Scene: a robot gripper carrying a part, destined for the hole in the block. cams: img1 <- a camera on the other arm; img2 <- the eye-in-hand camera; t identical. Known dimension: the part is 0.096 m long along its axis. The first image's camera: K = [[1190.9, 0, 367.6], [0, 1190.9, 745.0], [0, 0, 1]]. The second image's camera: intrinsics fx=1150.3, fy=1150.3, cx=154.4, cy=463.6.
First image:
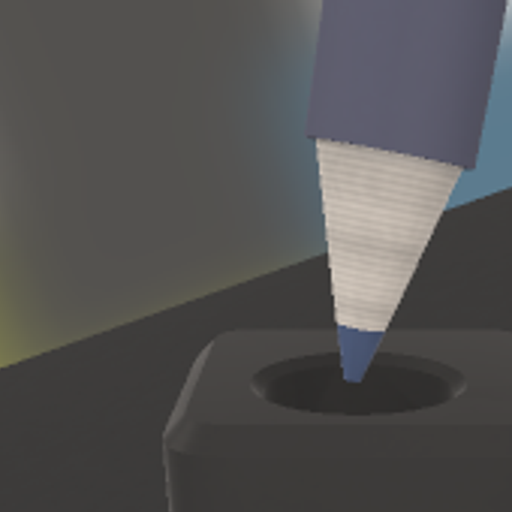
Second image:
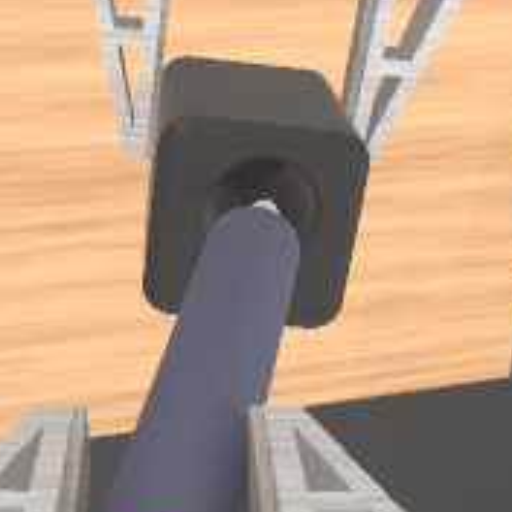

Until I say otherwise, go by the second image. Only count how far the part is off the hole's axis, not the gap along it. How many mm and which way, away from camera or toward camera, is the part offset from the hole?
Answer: 2 mm toward the camera.
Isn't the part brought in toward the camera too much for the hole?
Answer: Yes
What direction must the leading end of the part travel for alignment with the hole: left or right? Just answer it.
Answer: left
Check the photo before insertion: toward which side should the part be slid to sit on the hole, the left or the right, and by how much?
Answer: The left, 1 mm
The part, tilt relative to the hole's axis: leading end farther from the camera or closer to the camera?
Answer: closer
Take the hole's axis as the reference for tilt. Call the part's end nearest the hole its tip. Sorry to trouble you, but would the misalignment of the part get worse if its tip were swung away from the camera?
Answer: No
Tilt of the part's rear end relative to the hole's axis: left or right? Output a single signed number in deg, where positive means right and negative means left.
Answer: -12
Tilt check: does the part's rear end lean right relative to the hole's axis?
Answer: no
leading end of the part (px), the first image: (352, 380)
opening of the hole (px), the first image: (358, 381)
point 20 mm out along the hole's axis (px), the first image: (357, 113)
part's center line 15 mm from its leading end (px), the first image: (385, 181)
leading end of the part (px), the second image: (267, 201)
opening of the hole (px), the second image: (262, 213)
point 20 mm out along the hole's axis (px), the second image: (272, 257)
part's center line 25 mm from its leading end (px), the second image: (245, 276)
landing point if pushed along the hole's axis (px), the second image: (267, 200)
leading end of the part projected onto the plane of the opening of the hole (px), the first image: (352, 388)
